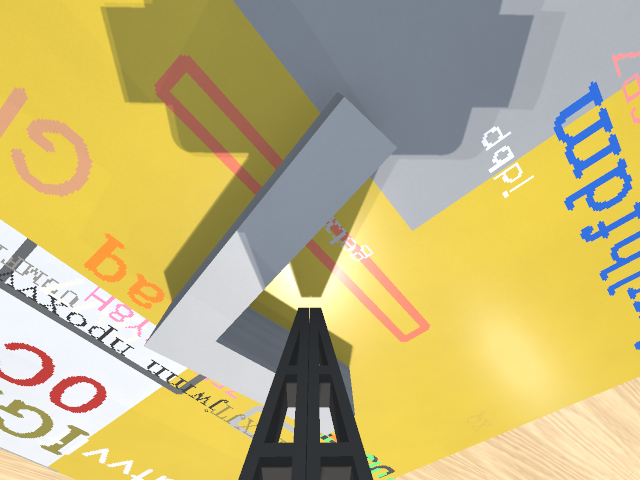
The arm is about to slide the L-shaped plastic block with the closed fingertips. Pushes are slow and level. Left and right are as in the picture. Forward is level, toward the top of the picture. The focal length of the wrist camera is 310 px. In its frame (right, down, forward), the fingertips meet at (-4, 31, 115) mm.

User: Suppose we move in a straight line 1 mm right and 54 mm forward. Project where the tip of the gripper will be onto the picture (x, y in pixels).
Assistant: (310, 182)

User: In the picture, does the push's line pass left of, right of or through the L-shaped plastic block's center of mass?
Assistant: Right of it

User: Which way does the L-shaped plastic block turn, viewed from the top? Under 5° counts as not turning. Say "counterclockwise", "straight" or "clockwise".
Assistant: counterclockwise
